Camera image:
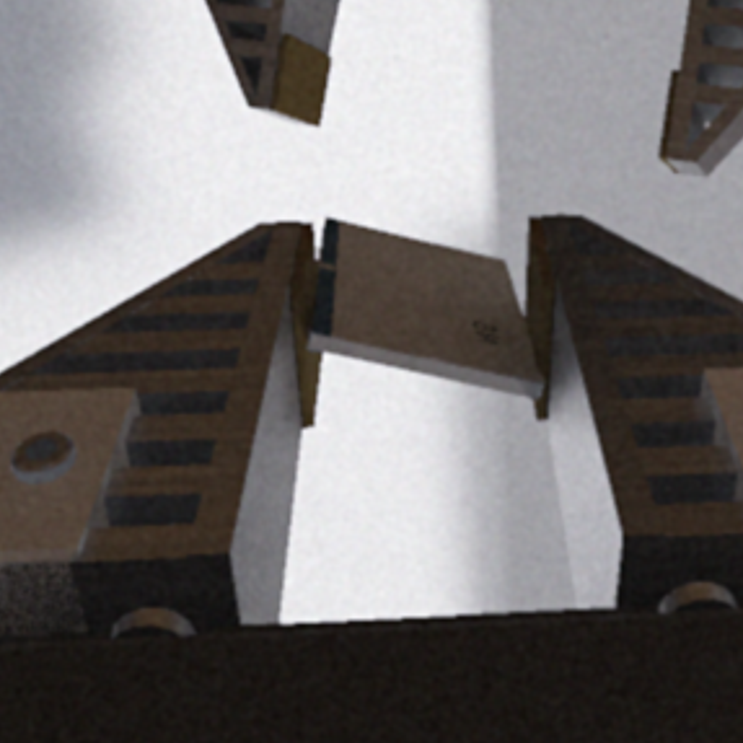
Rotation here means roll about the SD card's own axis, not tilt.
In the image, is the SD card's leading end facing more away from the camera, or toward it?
away
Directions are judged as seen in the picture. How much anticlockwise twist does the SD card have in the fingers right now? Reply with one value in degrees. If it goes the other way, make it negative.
-17
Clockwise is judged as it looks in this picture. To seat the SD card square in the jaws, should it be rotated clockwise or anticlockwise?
anticlockwise
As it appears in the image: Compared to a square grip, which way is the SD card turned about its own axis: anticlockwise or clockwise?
clockwise
